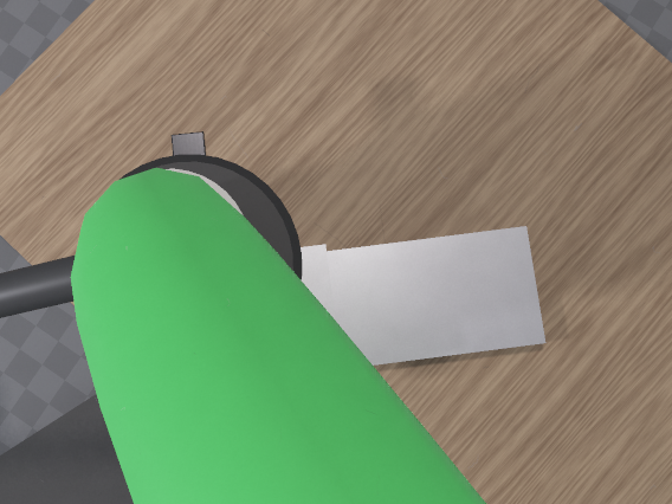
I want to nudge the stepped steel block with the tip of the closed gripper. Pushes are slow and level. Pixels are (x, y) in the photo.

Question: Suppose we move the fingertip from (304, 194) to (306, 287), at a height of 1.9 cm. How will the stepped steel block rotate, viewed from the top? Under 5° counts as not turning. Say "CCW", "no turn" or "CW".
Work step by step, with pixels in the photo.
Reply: In the photo, it goes mostly down.
The center of mass is at (356, 306).
The push's line passes left of the center of mass.
Pushing down, left of the center of mass, turns it counterclockwise.
Answer: CCW
